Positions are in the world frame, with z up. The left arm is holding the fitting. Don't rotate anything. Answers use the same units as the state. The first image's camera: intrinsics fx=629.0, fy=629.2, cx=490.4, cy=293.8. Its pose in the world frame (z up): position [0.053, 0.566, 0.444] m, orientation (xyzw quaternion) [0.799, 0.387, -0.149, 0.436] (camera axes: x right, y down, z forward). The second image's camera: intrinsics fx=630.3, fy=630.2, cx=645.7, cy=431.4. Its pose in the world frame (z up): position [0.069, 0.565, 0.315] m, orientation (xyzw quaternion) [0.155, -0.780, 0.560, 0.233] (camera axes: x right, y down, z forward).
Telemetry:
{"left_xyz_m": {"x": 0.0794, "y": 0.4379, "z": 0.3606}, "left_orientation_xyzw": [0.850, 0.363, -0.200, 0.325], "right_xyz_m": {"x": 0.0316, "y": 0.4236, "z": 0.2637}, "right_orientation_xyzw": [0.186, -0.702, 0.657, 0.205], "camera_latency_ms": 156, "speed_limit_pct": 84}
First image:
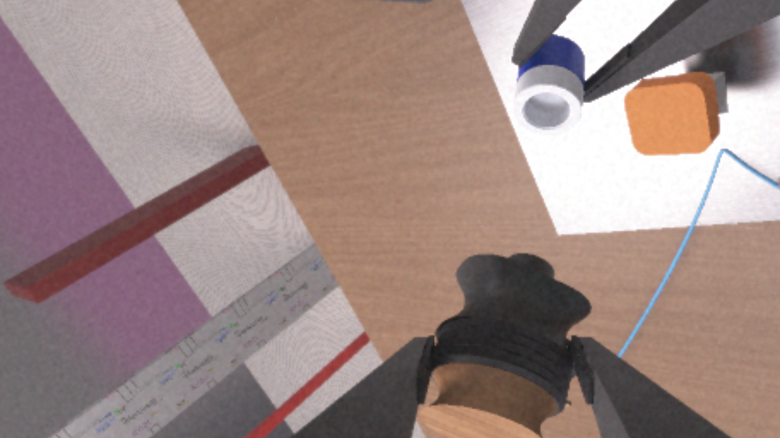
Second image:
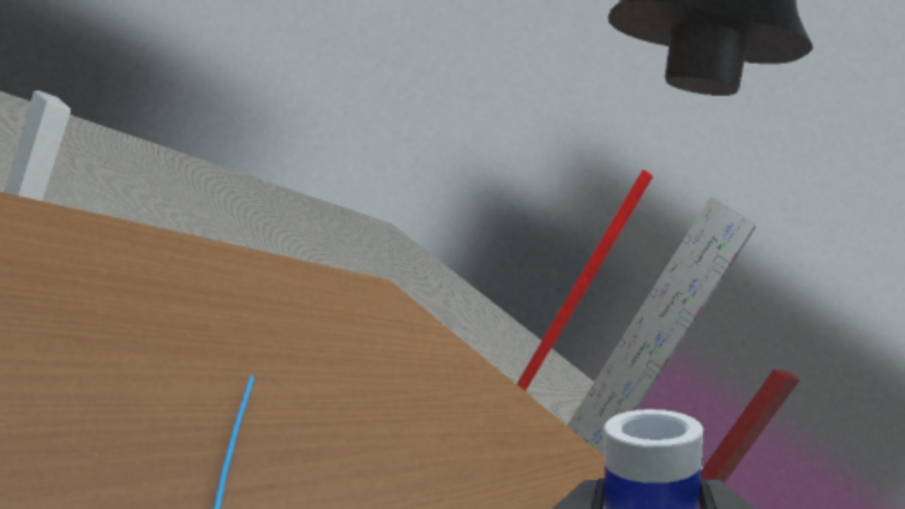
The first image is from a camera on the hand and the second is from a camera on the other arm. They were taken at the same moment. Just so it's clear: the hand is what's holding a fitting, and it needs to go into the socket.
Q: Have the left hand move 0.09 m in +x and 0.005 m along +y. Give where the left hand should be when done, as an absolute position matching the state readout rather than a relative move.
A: {"x": 0.1694, "y": 0.4429, "z": 0.3606}
